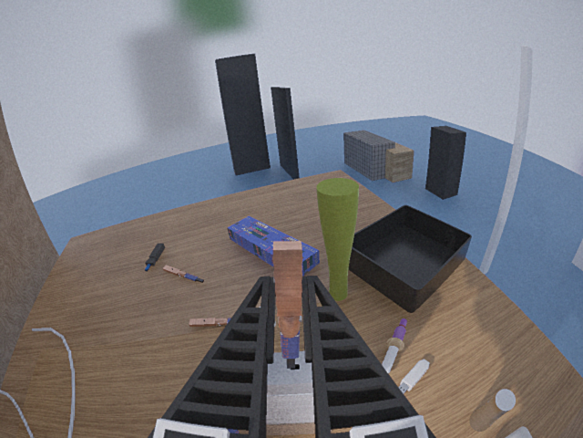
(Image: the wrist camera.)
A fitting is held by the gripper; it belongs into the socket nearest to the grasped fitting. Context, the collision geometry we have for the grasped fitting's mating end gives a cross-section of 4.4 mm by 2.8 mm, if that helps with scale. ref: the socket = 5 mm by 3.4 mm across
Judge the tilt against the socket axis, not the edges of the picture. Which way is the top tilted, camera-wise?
Toward the camera.

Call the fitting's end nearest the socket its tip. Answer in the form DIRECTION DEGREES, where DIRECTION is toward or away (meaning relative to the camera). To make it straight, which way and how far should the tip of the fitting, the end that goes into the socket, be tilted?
toward 3.4

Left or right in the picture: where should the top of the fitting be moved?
Left

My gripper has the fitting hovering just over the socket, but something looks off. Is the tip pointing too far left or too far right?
Too far left.

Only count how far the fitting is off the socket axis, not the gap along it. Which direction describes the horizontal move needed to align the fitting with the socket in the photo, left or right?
Right

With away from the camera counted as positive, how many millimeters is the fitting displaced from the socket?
-3.2 mm

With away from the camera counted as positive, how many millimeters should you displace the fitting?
3.2 mm
